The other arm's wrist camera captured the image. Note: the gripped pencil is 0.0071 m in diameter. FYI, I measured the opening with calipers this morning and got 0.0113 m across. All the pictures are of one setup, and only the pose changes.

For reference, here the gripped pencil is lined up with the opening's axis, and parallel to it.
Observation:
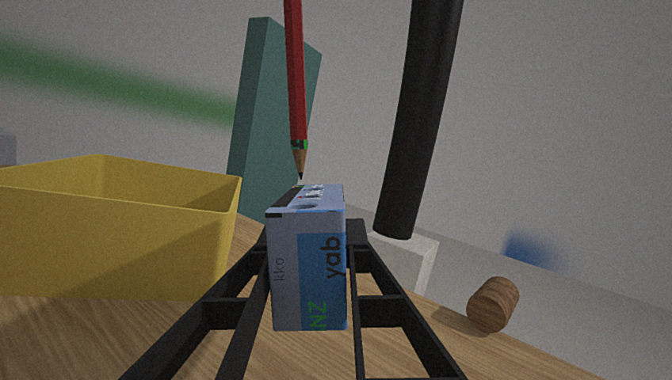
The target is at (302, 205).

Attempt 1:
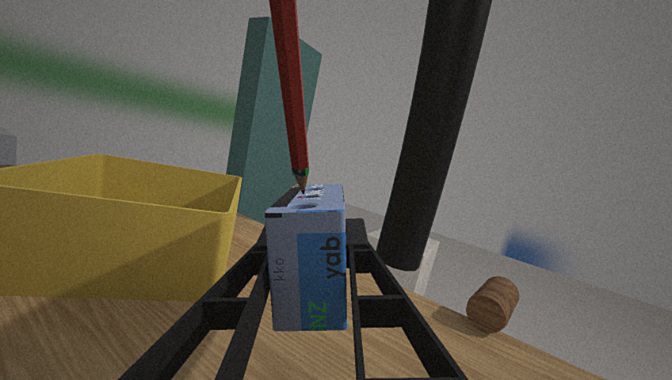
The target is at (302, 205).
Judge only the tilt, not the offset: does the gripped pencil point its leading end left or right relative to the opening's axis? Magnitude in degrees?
Right, 3°
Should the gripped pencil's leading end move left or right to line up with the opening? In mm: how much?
Left, 0.7 mm
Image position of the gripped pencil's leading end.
(303, 193)
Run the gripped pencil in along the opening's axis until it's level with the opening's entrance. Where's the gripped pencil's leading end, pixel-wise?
(303, 203)
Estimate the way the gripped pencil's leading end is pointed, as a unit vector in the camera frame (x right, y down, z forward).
[-0.01, 0.71, 0.70]

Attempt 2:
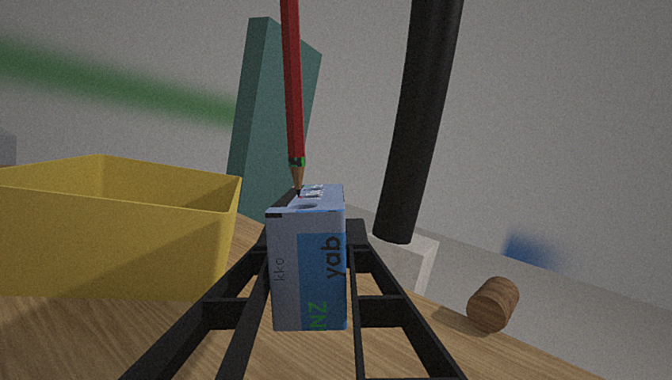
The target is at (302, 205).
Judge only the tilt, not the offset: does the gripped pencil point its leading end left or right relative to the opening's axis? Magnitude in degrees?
0°
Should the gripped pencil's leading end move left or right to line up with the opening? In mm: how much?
Right, 1.2 mm
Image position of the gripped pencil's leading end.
(298, 196)
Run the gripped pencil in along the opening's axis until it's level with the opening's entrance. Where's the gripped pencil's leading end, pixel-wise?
(299, 206)
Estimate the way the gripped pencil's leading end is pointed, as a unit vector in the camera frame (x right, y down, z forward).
[0.02, 0.98, 0.18]

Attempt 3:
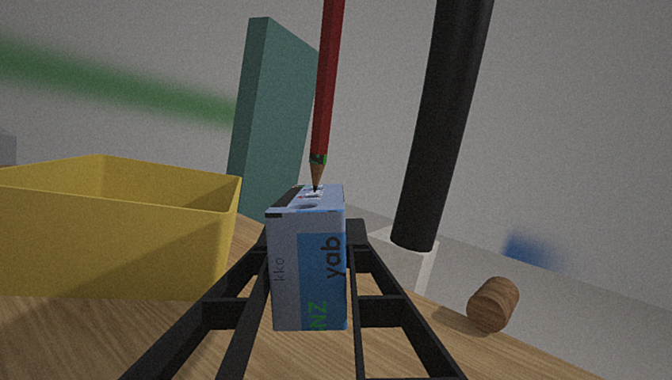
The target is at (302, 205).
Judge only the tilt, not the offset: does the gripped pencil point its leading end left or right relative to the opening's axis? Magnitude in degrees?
Left, 7°
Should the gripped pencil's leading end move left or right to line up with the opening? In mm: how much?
Left, 5.0 mm
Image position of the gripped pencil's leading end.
(314, 192)
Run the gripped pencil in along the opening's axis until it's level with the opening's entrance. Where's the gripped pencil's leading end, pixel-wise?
(315, 208)
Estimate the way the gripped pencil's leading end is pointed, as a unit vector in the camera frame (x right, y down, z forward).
[-0.13, 0.92, 0.38]

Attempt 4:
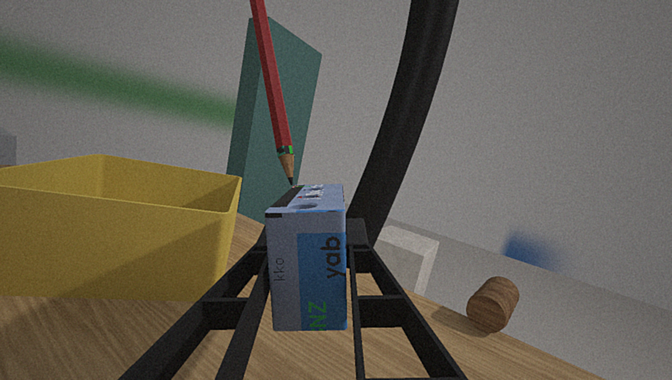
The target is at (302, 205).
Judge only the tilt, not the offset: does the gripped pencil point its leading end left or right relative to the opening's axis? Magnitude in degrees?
Right, 8°
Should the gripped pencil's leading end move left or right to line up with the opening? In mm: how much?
Right, 3.7 mm
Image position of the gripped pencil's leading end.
(291, 185)
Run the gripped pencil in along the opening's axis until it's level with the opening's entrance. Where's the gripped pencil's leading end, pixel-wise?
(292, 206)
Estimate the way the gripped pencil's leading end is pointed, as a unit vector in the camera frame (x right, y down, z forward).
[0.21, 0.95, -0.23]

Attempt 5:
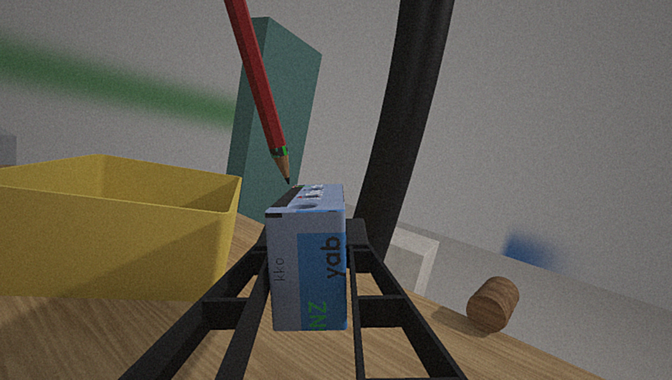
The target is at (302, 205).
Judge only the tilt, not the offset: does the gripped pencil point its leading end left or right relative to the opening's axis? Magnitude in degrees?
Right, 12°
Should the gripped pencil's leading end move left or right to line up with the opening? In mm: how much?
Right, 4.9 mm
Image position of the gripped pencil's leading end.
(288, 184)
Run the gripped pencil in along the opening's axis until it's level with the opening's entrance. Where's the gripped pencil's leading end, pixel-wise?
(289, 205)
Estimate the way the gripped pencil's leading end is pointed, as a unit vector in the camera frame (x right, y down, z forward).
[0.22, 0.92, 0.33]
